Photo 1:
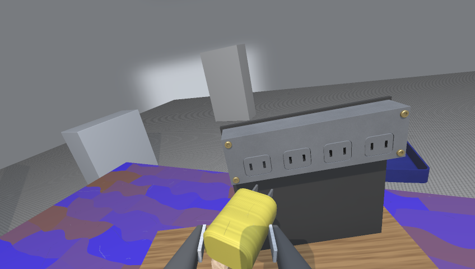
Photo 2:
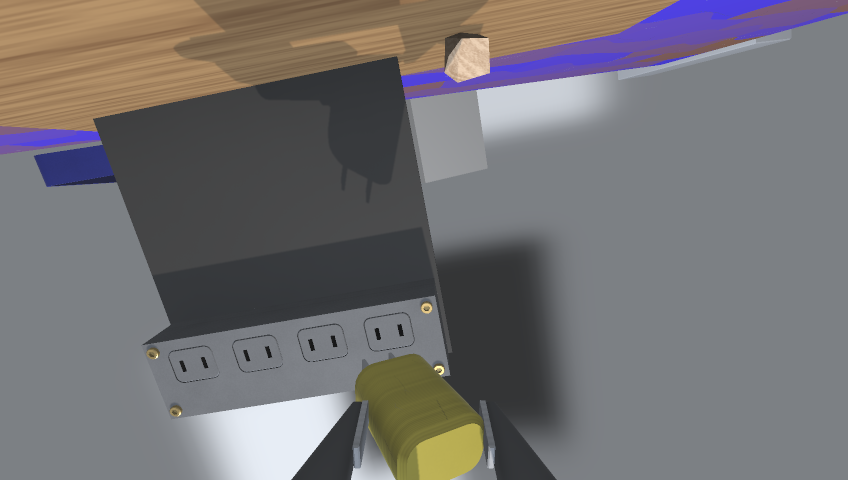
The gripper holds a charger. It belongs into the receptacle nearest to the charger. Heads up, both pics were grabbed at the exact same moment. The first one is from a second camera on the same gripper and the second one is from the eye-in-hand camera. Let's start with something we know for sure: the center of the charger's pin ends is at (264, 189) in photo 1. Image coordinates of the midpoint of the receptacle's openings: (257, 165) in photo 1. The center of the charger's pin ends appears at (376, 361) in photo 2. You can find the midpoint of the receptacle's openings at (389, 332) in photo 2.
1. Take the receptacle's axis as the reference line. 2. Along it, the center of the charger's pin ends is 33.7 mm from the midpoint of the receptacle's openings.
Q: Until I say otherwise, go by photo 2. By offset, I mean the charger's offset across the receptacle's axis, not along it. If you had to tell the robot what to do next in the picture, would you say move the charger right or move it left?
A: I'd say move it right.
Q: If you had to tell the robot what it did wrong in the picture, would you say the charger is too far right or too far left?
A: I'd say it's too far left.
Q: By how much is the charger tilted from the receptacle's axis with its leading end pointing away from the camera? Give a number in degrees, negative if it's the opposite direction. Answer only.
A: 8
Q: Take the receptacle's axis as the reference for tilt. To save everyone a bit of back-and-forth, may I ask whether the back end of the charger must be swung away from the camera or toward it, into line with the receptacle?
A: Away
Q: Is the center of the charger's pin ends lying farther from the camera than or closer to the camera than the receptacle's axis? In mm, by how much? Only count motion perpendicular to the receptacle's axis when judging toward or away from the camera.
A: closer, 2 mm
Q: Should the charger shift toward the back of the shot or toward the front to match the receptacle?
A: Toward the back
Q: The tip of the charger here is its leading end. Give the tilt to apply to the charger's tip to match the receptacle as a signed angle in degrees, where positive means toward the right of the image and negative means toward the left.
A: +26°
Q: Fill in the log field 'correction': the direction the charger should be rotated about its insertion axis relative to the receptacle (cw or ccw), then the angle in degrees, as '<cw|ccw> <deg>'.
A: ccw 11
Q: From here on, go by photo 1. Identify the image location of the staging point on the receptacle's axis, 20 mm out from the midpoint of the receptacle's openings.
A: (259, 177)
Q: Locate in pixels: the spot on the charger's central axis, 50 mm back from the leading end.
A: (235, 235)
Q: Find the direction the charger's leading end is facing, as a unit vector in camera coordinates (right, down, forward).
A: [0.45, -0.35, 0.82]
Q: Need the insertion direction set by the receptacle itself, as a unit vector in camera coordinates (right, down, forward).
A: [-0.01, -0.36, 0.93]
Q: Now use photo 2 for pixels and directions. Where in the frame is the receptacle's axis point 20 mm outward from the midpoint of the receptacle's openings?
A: (385, 351)
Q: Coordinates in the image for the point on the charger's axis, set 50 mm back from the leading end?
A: (426, 429)
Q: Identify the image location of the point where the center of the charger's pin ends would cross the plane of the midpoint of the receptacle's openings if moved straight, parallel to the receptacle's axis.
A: (384, 327)
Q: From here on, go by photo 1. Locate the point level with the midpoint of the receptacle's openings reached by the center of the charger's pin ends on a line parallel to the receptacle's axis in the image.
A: (259, 168)
